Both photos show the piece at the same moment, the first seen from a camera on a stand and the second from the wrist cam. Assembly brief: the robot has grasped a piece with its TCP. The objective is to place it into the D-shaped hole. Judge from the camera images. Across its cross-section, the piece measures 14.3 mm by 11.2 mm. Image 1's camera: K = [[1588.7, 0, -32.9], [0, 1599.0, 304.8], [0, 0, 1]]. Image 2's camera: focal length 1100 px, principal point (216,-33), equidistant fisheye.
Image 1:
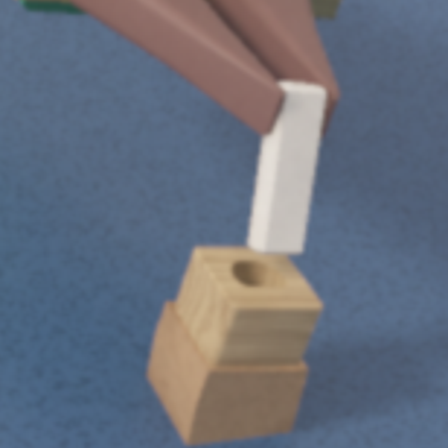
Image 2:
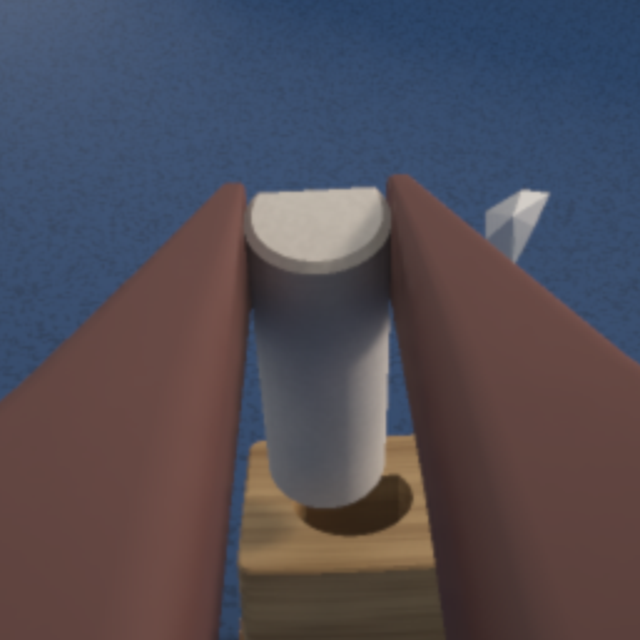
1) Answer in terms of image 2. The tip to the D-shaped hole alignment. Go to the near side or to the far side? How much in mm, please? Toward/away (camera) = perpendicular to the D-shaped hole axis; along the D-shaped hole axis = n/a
1.6 mm to the far side

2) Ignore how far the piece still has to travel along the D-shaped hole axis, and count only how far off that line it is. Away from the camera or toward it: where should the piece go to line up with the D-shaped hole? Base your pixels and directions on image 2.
Away from it

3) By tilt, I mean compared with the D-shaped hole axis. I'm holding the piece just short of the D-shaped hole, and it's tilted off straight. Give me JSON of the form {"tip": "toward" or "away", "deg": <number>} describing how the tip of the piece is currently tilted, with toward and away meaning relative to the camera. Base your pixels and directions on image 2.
{"tip": "away", "deg": 20}

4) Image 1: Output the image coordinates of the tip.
(274,251)

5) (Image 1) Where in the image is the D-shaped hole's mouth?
(258,276)

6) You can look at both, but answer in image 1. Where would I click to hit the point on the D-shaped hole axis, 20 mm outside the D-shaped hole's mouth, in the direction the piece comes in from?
(282,214)

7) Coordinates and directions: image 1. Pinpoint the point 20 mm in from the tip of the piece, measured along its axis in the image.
(285,177)

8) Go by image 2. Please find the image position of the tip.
(326,463)

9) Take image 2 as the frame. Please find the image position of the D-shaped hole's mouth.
(352,498)

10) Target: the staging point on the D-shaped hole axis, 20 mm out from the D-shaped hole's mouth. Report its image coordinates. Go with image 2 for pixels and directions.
(350,370)

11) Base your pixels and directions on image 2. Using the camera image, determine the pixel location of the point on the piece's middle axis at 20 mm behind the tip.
(323,367)

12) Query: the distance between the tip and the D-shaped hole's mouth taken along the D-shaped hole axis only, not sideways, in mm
7.2

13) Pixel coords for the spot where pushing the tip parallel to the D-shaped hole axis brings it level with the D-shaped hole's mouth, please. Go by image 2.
(328,506)

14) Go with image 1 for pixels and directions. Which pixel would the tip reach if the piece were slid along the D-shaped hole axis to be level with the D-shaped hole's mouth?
(266,273)
